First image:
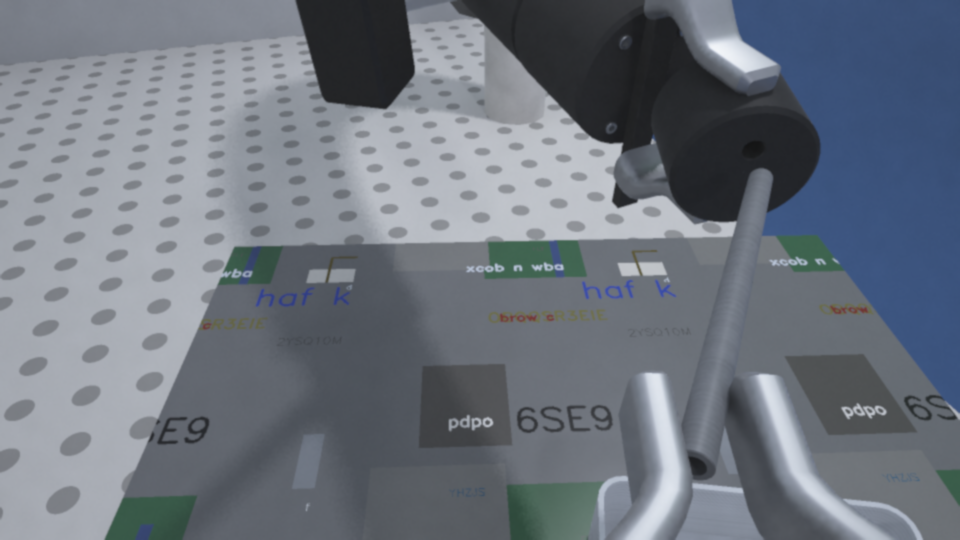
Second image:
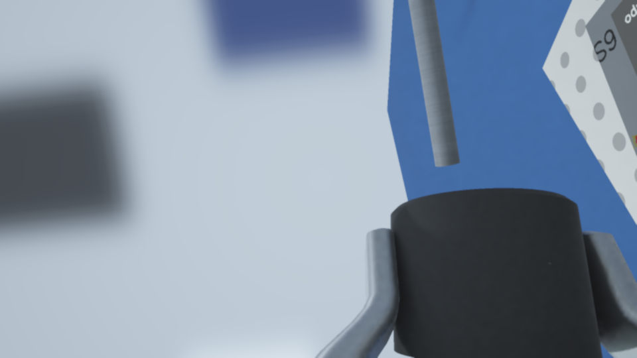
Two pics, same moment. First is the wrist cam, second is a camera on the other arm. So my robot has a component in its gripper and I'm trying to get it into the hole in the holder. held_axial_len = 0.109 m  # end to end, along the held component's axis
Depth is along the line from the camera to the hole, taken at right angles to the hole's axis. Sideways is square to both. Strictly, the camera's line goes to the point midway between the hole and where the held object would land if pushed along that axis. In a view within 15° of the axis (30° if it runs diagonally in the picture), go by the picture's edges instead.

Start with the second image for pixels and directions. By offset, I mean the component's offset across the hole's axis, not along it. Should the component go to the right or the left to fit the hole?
It should go to the left.

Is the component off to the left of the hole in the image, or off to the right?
It's off to the right.

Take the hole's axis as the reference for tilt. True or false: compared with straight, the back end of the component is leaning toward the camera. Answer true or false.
true

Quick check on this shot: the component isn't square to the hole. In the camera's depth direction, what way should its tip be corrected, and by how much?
Toward the camera, 27°

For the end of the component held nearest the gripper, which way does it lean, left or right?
left

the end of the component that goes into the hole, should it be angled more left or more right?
left
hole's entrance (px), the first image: (753, 150)
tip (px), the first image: (760, 178)
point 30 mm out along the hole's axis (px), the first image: (786, 218)
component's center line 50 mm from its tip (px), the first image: (739, 268)
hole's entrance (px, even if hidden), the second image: (445, 209)
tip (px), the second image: (447, 164)
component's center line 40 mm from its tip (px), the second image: (422, 9)
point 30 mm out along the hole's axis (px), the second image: (438, 105)
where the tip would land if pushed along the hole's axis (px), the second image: (450, 208)
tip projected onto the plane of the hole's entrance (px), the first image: (748, 153)

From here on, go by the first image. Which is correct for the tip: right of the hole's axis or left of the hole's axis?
left

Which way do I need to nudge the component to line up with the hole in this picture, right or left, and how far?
Right, 1.6 mm
